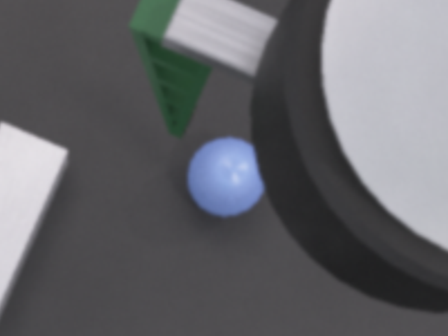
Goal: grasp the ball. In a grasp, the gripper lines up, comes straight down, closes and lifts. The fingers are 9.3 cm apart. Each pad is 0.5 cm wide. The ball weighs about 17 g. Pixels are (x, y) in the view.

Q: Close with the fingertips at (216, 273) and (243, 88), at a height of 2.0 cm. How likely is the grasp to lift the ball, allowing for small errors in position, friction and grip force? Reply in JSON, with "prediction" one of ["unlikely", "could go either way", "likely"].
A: {"prediction": "likely"}
